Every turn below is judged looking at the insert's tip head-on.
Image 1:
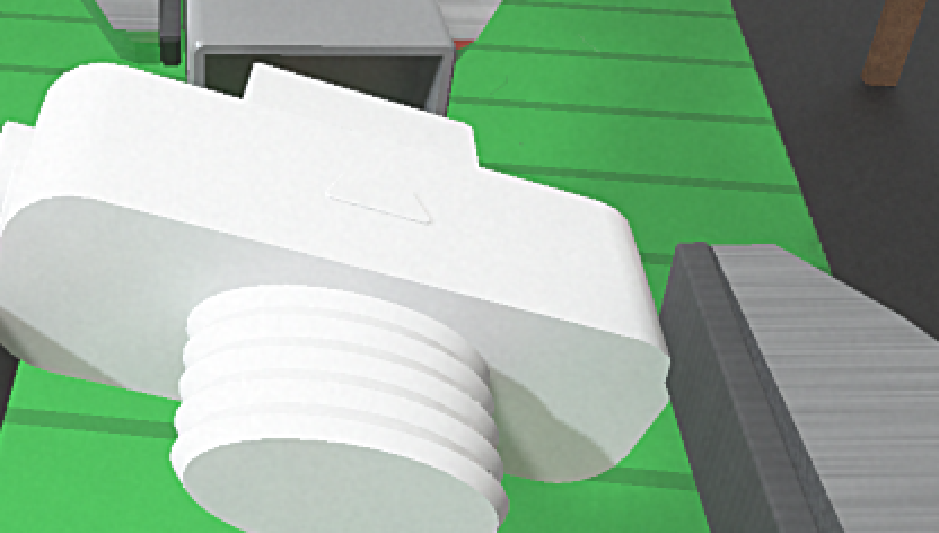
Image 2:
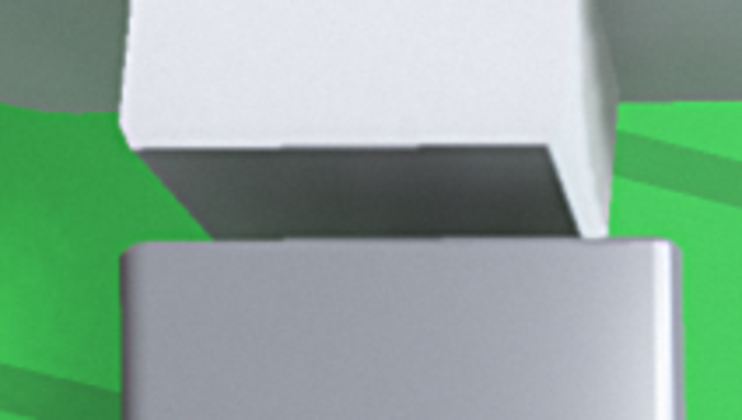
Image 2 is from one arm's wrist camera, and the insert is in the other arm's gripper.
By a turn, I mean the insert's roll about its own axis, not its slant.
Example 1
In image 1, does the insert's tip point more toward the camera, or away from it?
Away

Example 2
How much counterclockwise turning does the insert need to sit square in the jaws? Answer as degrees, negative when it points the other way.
-20
